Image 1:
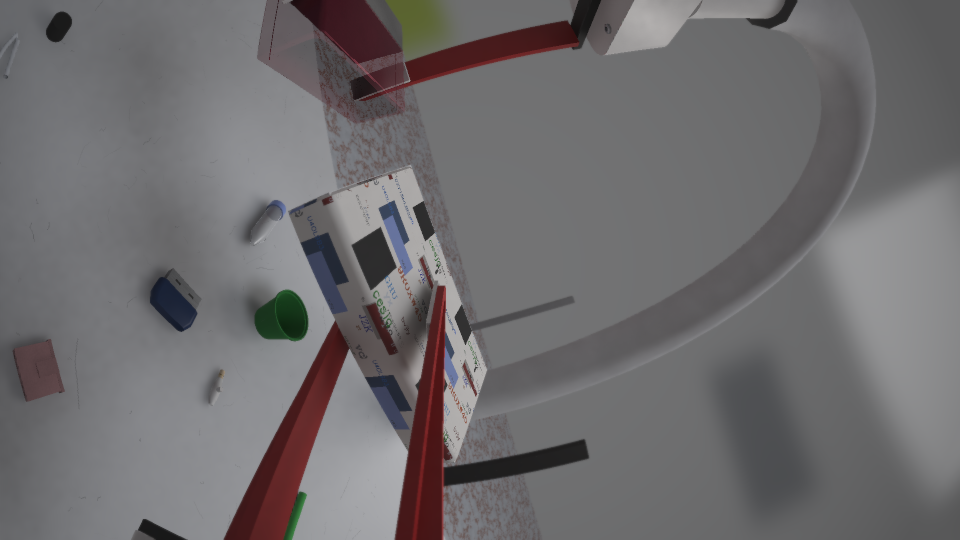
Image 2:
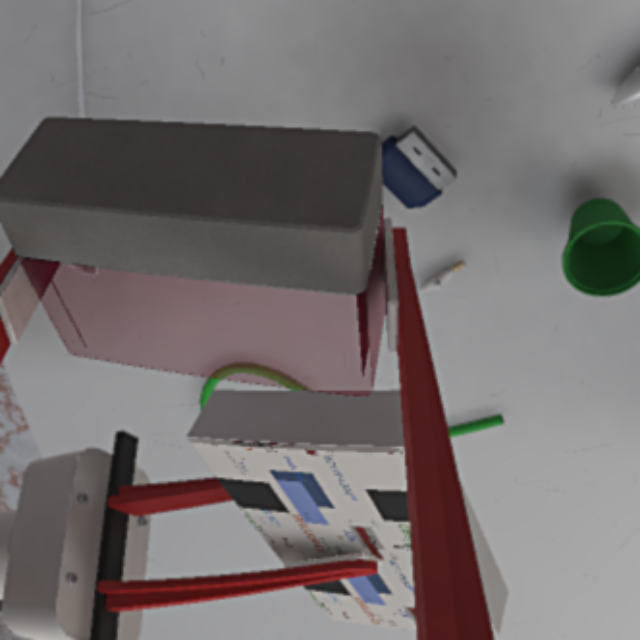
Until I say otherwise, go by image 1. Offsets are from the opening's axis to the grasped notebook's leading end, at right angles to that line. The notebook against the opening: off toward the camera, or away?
away

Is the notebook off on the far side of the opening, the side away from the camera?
Yes

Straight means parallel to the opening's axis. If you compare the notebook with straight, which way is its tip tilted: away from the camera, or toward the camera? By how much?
Toward the camera, 12 degrees

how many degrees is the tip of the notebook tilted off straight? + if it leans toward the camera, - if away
+12°

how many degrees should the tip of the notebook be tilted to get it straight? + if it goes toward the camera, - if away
-12°

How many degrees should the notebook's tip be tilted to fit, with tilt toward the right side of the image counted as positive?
18°

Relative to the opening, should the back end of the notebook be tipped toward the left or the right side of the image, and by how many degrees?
Toward the left side, 18 degrees

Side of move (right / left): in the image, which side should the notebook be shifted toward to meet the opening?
Left

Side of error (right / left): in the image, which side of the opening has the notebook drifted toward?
Right
